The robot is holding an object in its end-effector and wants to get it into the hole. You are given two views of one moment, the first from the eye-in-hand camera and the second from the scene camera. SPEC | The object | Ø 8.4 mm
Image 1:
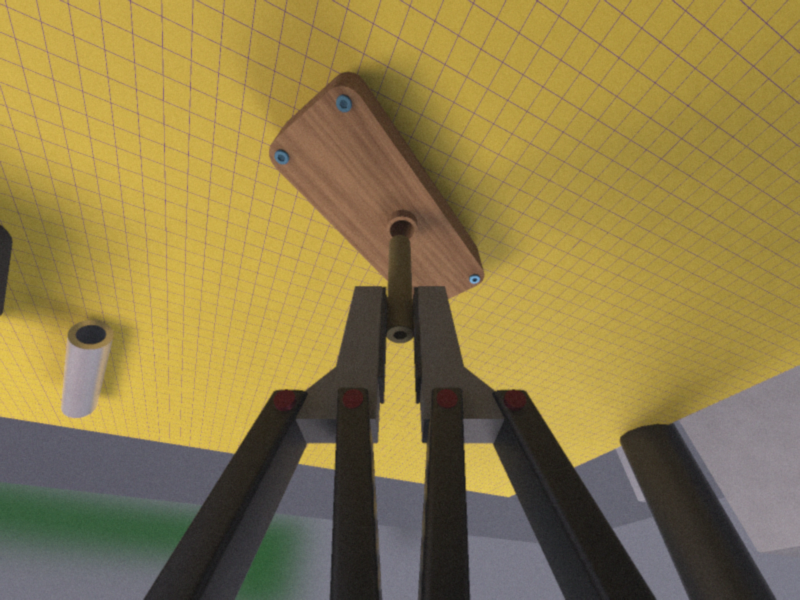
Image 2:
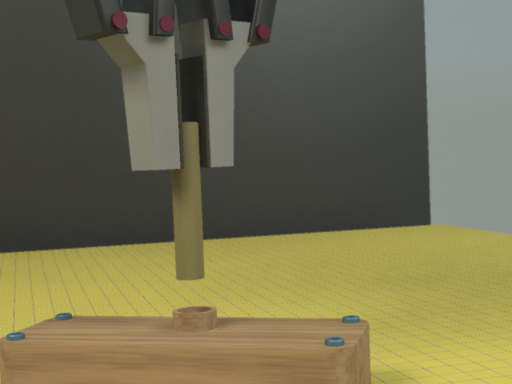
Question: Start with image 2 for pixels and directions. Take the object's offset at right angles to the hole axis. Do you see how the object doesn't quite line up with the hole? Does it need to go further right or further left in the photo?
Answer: It needs to go further right.
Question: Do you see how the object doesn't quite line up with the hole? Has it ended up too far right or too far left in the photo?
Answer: It's ended up too far left.
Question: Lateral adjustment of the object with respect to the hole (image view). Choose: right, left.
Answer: Right
